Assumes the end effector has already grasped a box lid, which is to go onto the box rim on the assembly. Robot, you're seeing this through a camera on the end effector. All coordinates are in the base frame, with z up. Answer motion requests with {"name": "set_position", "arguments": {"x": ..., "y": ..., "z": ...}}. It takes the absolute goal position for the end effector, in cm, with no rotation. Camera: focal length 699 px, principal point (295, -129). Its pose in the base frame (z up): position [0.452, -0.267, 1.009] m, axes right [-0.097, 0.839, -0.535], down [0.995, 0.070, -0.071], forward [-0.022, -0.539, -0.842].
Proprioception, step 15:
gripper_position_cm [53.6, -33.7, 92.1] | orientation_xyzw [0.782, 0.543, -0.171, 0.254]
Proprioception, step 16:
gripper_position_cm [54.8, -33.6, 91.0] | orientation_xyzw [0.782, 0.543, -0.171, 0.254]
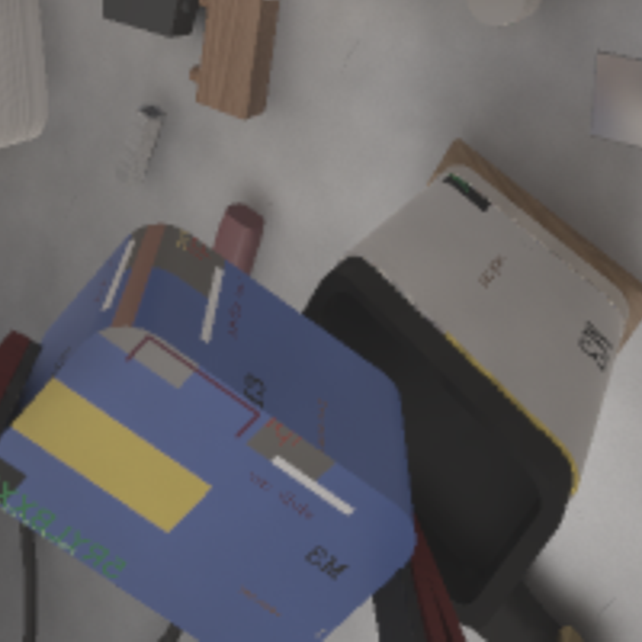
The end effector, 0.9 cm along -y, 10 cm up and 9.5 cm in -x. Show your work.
Now at [54.8, -33.6, 91.0]
Move by [-9.5, -0.9, 10.0]
x: 54.8 - 9.5 = 45.3
y: -33.6 - 0.9 = -34.5
z: 91.0 + 10.0 = 101.0
=> {"name": "set_position", "arguments": {"x": 45.3, "y": -34.5, "z": 101.0}}
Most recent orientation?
[0.782, 0.543, -0.171, 0.254]
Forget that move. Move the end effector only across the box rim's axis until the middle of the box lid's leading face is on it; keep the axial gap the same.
{"name": "set_position", "arguments": {"x": 56.1, "y": -31.0, "z": 91.0}}
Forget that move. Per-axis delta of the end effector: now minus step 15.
[1.2, 0.1, -1.1]
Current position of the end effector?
[54.8, -33.6, 91.0]
